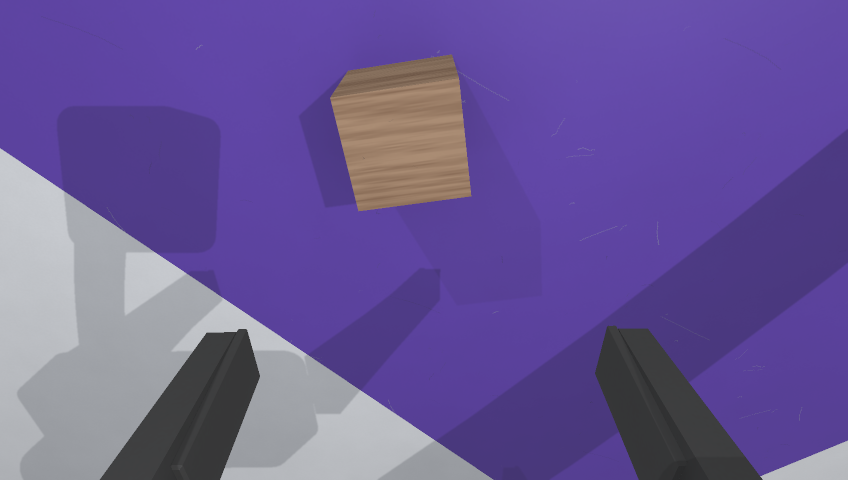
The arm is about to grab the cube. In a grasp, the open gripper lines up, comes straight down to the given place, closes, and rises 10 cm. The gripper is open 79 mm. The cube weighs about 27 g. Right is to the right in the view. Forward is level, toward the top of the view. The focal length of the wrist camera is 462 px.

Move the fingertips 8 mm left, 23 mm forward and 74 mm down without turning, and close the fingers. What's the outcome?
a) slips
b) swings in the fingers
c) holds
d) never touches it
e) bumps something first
c

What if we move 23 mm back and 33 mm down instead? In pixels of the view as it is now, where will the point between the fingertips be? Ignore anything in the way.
(426, 328)

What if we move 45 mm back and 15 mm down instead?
(426, 421)
